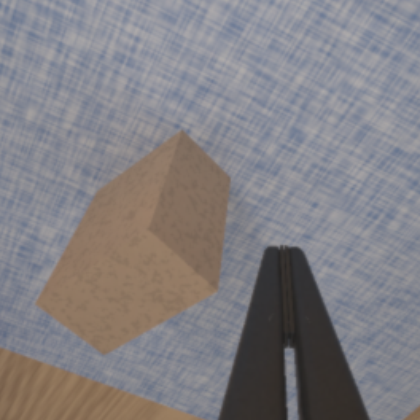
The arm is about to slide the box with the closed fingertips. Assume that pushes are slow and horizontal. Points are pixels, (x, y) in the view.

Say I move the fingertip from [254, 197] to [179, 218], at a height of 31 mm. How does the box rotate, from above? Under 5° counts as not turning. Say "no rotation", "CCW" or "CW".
no rotation
